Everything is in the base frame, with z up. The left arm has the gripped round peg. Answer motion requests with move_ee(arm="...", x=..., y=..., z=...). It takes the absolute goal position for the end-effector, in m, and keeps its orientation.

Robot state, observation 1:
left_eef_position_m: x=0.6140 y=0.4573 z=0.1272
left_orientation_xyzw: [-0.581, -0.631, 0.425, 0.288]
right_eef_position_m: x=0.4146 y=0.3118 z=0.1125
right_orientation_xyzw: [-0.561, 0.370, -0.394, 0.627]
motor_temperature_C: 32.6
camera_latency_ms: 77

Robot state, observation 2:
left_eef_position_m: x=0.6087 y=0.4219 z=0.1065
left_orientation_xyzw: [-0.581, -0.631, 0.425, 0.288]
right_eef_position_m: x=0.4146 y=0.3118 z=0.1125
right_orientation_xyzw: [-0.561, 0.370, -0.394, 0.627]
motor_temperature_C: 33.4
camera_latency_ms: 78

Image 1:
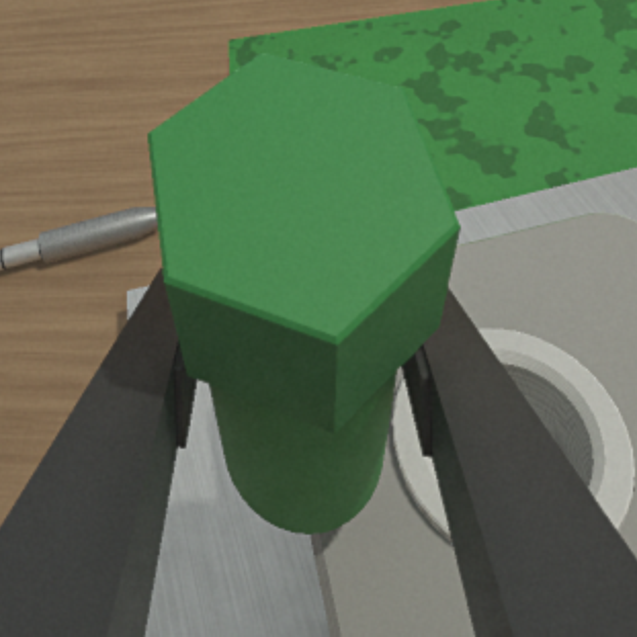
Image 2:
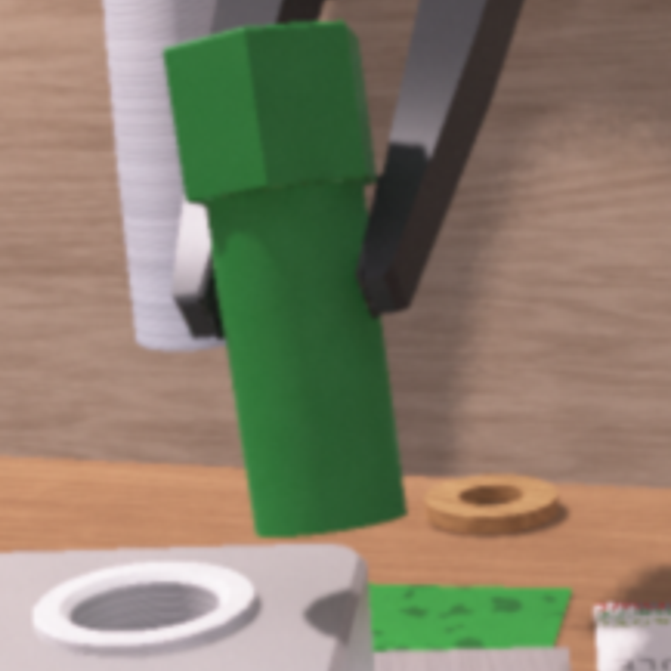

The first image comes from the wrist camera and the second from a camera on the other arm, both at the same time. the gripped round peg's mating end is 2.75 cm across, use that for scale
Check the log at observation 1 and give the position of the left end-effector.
x=0.6140 y=0.4573 z=0.1272
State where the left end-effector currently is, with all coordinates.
x=0.6087 y=0.4219 z=0.1065
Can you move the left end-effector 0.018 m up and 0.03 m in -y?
move_ee(arm="left", x=0.6087, y=0.3919, z=0.1245)
